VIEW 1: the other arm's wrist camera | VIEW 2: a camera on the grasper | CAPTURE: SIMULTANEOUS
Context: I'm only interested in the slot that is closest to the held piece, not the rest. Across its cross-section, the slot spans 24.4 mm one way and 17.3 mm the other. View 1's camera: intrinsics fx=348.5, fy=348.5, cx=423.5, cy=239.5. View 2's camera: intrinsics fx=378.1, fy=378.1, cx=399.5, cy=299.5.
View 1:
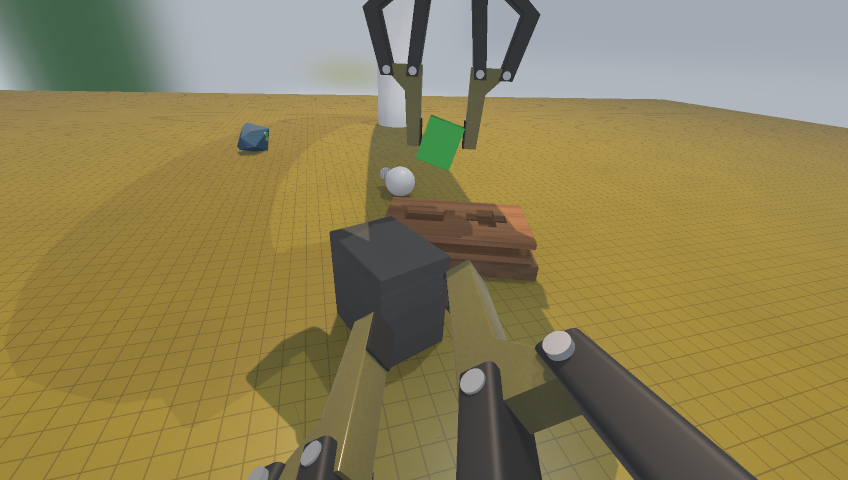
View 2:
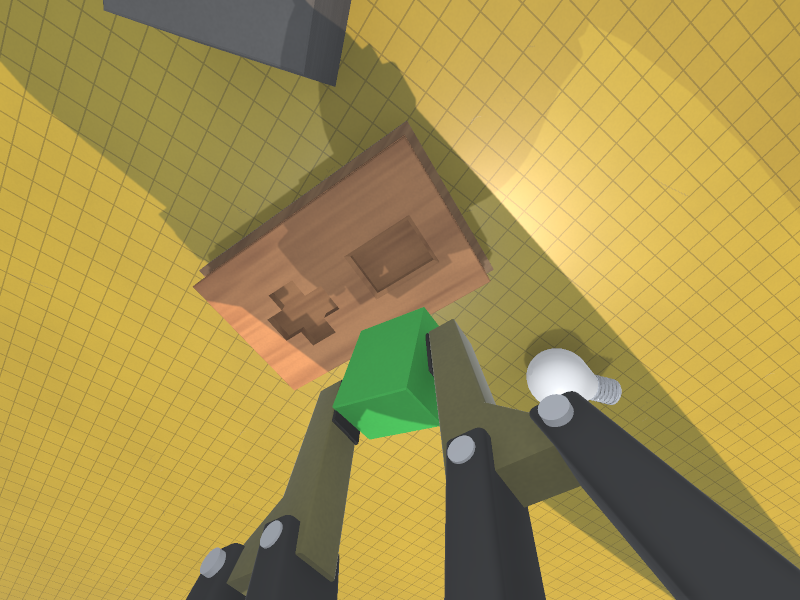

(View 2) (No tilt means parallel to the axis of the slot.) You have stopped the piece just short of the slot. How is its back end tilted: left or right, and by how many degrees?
Left, 10°

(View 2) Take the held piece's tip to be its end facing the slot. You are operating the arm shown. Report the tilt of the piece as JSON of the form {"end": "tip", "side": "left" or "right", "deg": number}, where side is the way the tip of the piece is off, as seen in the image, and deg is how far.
{"end": "tip", "side": "right", "deg": 10}

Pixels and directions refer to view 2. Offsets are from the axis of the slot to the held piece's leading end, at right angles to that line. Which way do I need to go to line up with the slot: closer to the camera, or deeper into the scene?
Closer to the camera.

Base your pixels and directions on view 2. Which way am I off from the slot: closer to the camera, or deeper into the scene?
Deeper into the scene.

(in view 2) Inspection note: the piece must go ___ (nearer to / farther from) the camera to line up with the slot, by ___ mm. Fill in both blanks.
Nearer to, 12.4 mm

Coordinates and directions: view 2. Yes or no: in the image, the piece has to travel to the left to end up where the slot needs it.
Yes

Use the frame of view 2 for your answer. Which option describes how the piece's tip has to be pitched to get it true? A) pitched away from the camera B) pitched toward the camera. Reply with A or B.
A

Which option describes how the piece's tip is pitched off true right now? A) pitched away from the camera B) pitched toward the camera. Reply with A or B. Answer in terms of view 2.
B

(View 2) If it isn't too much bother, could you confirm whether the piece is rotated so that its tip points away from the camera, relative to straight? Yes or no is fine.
No
